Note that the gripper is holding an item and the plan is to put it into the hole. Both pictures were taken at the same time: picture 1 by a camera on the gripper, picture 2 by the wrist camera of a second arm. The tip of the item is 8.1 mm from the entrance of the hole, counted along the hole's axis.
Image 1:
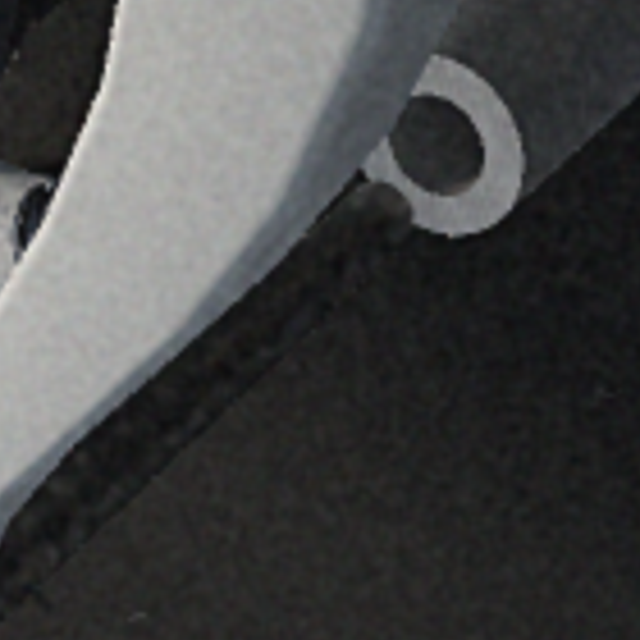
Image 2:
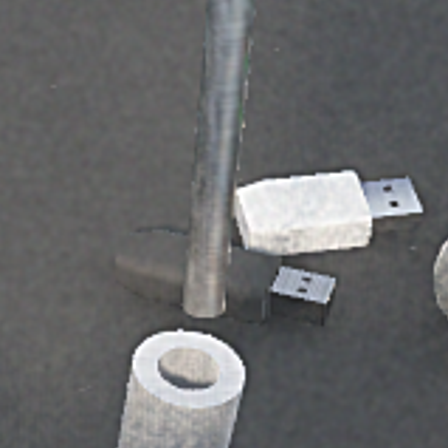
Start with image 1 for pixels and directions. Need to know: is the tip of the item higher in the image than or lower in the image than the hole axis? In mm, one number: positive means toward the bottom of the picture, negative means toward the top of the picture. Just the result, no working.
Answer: 1
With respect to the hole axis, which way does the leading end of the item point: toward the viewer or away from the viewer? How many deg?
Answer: Away, 8°
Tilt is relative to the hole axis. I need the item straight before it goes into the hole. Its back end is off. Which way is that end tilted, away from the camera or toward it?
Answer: Toward the camera.
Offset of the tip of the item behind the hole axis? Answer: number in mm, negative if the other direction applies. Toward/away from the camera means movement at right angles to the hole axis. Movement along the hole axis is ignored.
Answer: -1
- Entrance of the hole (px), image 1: [435, 145]
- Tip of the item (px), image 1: [381, 215]
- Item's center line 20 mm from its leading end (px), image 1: [220, 362]
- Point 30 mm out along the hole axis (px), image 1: [157, 386]
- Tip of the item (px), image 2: [203, 306]
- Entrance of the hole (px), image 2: [188, 368]
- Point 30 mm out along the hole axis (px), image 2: [236, 141]
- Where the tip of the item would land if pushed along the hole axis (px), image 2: [191, 361]
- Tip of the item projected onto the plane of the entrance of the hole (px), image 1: [451, 153]
